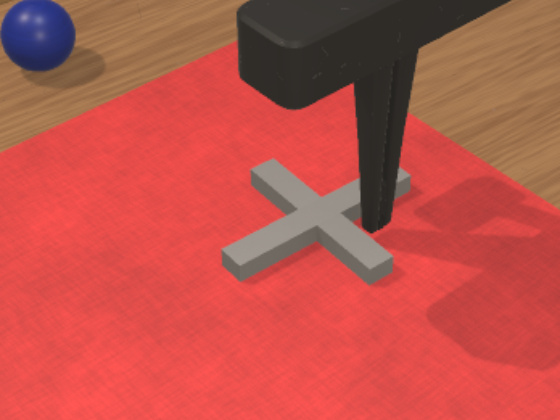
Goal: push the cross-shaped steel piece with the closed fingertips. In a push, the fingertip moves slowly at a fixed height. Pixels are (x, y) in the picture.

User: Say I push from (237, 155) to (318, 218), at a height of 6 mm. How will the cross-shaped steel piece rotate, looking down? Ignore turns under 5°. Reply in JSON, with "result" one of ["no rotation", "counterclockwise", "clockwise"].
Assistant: {"result": "no rotation"}

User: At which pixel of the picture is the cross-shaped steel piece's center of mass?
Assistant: (319, 219)
